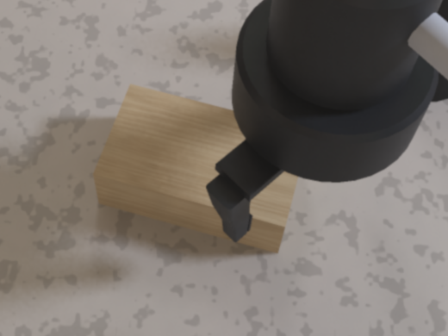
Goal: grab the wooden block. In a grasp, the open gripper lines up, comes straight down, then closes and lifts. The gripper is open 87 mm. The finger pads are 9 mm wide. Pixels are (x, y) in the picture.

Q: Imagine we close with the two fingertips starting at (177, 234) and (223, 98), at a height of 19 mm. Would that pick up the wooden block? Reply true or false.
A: true
